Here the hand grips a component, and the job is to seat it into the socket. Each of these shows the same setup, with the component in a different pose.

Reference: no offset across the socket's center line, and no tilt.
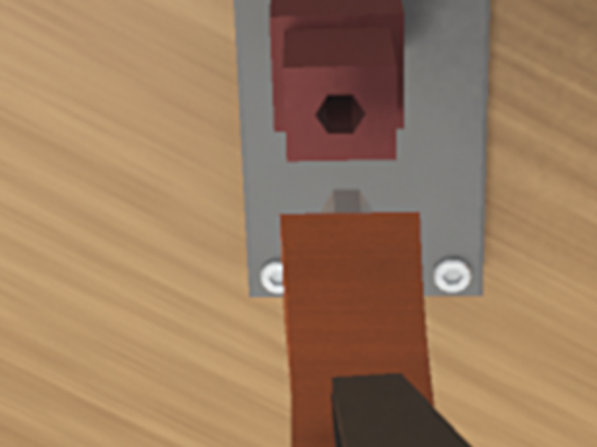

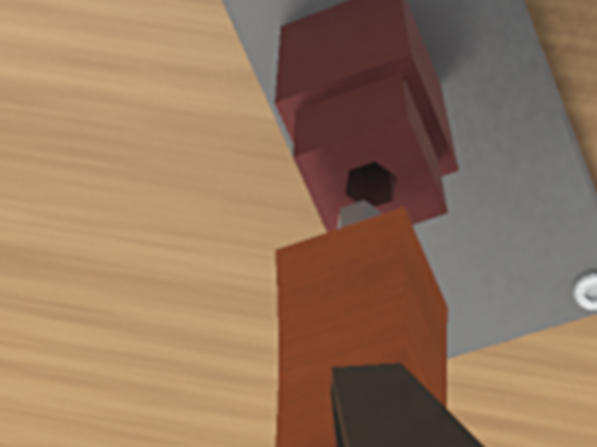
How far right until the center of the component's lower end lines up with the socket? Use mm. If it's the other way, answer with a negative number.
+1.4
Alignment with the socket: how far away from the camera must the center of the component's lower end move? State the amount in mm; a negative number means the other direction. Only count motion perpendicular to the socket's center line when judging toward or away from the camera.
-0.1
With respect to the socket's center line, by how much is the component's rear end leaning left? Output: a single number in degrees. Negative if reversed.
+1
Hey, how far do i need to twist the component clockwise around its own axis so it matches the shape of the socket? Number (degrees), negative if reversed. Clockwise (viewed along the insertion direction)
0
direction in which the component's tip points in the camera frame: [0.14, -0.36, 0.92]

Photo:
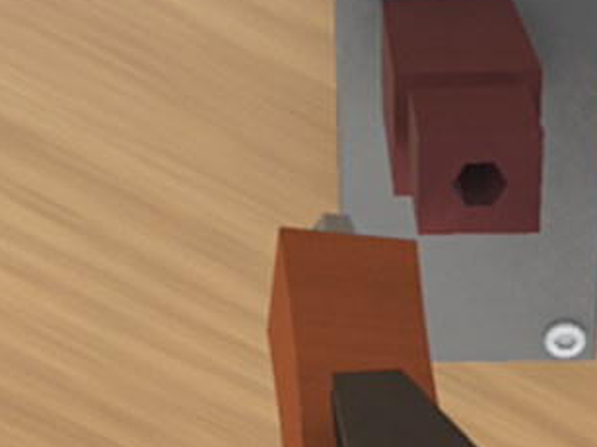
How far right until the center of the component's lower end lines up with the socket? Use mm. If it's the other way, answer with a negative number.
+17.5
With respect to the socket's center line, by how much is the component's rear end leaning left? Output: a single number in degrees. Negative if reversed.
-2
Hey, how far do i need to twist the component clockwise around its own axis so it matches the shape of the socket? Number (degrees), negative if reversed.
-8
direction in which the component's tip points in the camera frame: [0.07, -0.33, 0.94]

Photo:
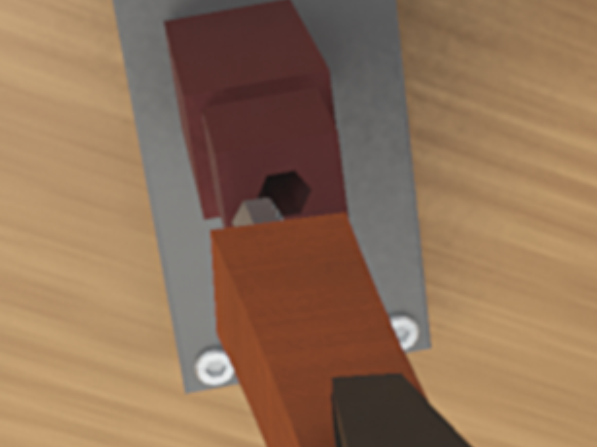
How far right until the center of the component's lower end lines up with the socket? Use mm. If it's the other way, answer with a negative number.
+3.9
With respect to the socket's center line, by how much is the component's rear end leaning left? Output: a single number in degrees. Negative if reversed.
-3
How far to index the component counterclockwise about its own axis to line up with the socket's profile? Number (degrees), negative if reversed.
+5
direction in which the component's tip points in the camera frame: [-0.13, -0.36, 0.92]

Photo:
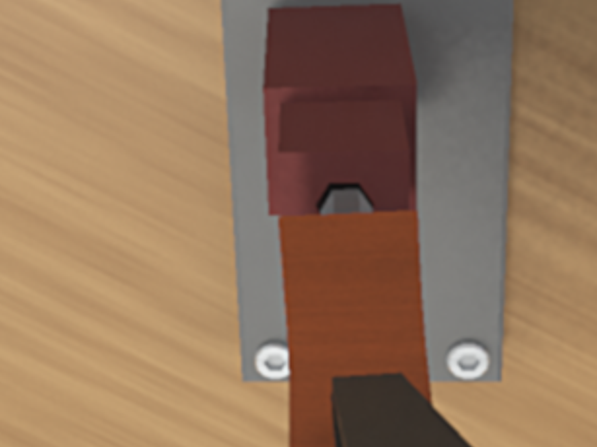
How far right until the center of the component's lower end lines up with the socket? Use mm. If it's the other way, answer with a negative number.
-0.2
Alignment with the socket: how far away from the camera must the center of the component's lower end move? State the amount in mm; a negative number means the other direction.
-0.3
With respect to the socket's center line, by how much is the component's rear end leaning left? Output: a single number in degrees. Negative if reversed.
0
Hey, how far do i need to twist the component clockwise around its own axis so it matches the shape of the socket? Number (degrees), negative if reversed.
+2
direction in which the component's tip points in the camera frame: [0.10, -0.38, 0.92]

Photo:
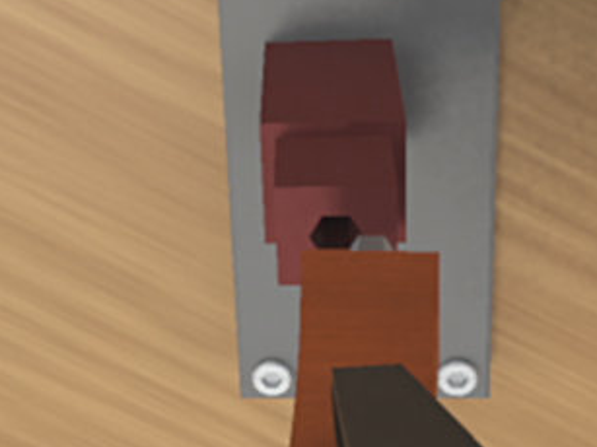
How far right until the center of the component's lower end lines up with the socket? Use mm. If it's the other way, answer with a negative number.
-4.0
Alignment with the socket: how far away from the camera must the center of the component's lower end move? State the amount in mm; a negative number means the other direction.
+1.2
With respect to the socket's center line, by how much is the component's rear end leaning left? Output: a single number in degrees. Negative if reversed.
+3
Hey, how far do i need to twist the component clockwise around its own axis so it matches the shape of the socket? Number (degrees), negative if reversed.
0
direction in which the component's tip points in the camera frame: [0.17, -0.29, 0.94]

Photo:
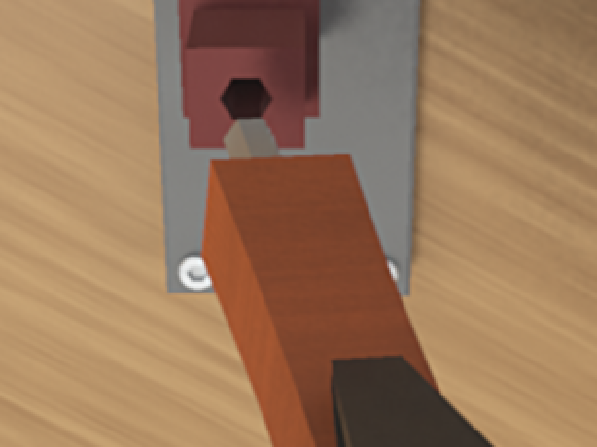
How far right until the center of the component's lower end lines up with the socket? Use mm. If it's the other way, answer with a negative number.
-0.6
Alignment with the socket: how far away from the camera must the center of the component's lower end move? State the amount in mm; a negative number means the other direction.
+3.2
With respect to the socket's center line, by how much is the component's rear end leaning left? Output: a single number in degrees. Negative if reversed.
-15
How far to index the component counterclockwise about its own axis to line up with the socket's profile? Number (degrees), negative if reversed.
+5
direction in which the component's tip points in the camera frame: [-0.15, -0.52, 0.84]
